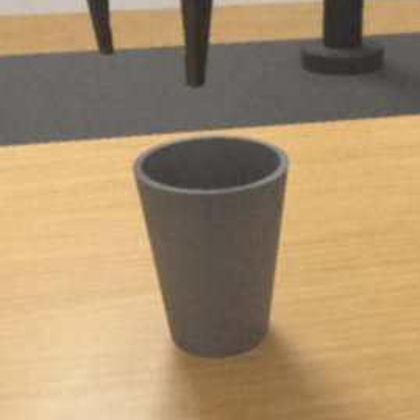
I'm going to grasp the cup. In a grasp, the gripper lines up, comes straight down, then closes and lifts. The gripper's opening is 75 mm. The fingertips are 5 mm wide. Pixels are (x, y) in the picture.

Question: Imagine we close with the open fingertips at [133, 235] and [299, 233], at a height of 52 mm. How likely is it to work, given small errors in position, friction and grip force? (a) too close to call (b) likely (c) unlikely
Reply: b
